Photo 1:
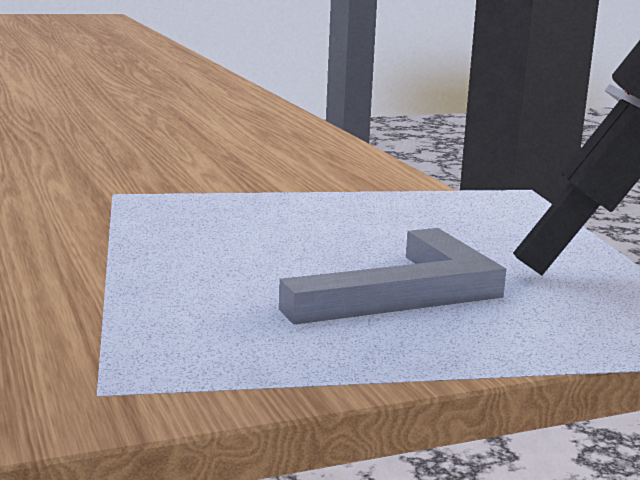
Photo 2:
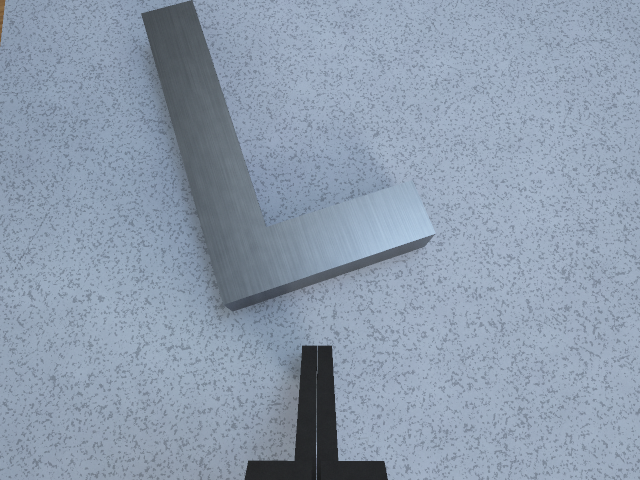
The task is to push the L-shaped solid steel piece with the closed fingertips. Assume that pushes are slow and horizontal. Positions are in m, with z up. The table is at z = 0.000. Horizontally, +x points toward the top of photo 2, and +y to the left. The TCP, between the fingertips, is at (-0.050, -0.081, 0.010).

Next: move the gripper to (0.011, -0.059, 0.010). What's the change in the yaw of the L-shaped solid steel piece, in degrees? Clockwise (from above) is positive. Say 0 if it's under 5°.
0

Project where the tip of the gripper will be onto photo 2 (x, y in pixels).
(267, 222)

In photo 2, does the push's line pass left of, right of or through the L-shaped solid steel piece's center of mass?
Through it
